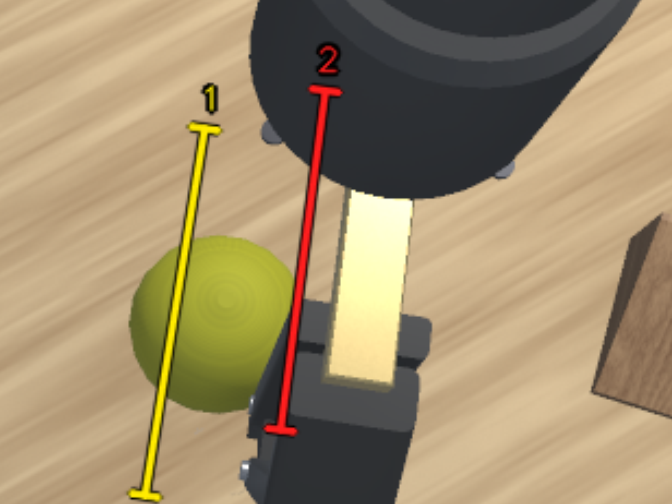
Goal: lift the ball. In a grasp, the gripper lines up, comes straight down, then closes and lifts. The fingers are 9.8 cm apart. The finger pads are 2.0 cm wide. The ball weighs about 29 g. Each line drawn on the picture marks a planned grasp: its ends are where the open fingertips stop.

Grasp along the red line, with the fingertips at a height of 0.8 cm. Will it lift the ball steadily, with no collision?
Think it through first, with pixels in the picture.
Open fingertips: [280, 430] and [325, 90]
Way in: clear.
The fingers overlap it by 3.4 cm from their tips.
They only catch its edge, so the first finger pushes it aside.
Answer: No.
